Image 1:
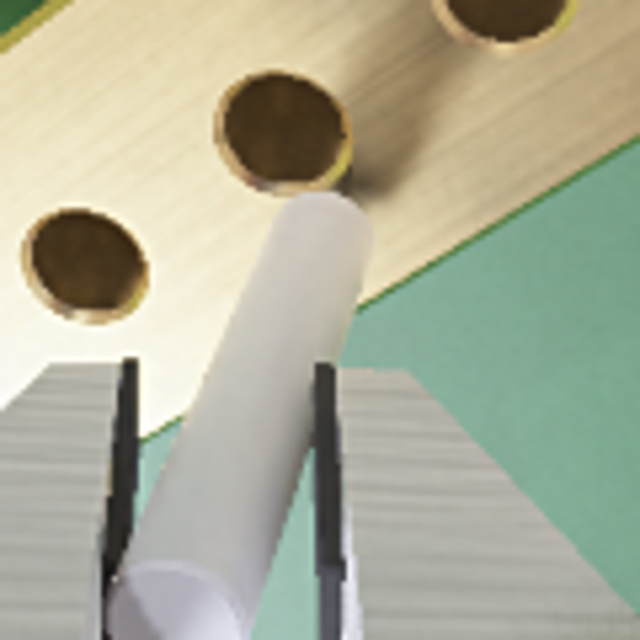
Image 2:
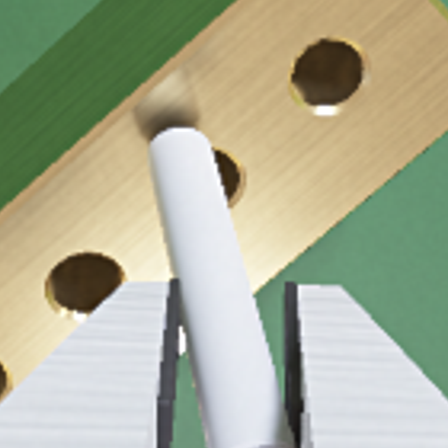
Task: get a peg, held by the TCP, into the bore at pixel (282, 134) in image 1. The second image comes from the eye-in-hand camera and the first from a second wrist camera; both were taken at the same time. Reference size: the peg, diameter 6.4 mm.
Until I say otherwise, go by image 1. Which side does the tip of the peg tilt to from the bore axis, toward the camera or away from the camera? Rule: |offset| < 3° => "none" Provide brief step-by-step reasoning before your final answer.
If it were straight, the peg would be seen about 32° from end-on
It's seen about 26° from end-on
Its tail end leans 32 - 26 = 6° toward the camera, so its tip points away from the camera
=> Away
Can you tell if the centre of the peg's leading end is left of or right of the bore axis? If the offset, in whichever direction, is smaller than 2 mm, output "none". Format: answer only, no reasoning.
Right
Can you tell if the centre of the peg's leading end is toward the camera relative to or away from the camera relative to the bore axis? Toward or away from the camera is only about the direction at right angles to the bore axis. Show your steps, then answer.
Image 1: tip at (323, 237), bore at (282, 134)
Image 2: tip at (178, 153), bore at (205, 184)
Let g be the gap along the axis, d the offset away from image 1's camera, and s the offset to the right in image 1
s ≈ 4.6 mm
In image 1 it looks 4.7 mm out along the axis: 0.49 g + 0.87 d - 0.03 s = 4.7
In image 2 it looks -3.7 mm out along the axis: 0.53 g - 0.7 d - 0.48 s = -3.7
Solving: g = 2.6 mm, d = 4.1 mm
=> Away
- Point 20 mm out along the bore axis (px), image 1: (206, 306)
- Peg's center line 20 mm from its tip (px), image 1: (263, 394)
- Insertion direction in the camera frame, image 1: [0.23, -0.44, 0.87]
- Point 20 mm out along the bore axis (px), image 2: (245, 295)
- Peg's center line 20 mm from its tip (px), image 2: (210, 283)
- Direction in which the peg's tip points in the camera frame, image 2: [-0.17, -0.55, 0.82]
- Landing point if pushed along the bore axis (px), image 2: (174, 140)
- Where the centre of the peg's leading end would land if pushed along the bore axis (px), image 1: (330, 217)
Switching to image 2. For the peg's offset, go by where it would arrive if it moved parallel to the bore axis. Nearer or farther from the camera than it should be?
nearer
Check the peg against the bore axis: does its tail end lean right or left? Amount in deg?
3° left
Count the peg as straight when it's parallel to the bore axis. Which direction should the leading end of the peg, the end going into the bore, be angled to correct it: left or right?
left
